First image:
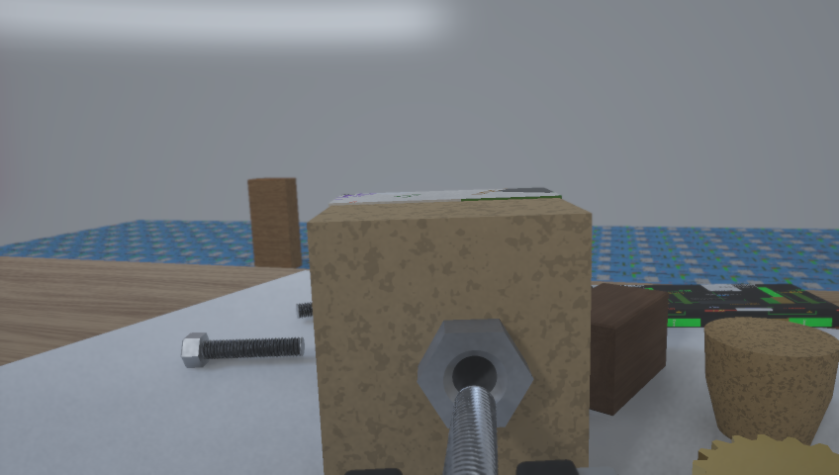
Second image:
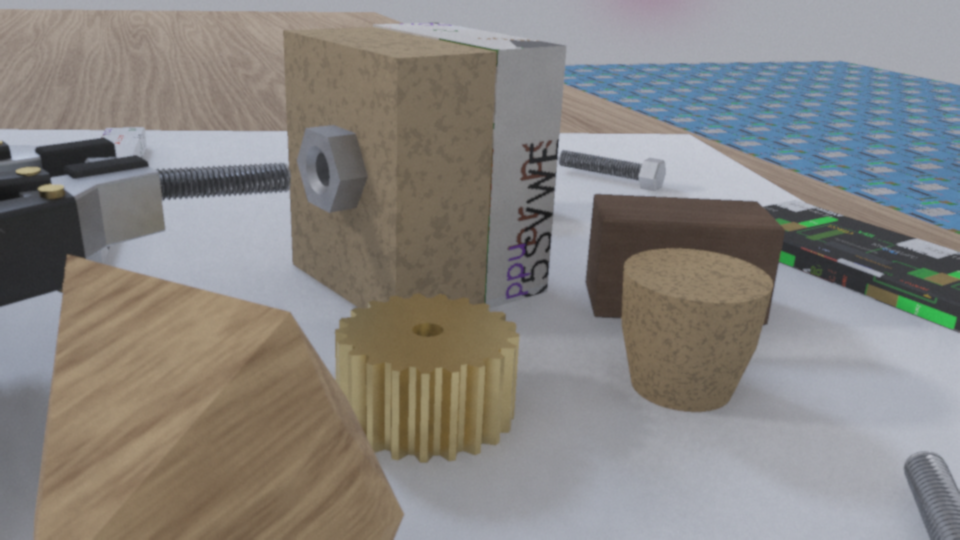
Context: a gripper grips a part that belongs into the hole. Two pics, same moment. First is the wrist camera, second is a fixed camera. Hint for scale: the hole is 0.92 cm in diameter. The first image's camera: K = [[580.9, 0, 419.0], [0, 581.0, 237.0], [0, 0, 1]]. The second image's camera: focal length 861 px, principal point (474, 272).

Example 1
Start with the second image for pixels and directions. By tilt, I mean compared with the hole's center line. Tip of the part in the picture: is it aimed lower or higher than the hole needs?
lower
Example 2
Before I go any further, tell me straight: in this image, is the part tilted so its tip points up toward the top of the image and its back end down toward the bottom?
No
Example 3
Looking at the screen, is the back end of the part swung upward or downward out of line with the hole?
upward
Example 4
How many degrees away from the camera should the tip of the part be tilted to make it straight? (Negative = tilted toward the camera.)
4.5°
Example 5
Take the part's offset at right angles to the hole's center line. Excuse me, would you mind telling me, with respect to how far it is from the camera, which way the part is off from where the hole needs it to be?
Too far from the camera
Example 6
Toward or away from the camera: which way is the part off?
Away from the camera
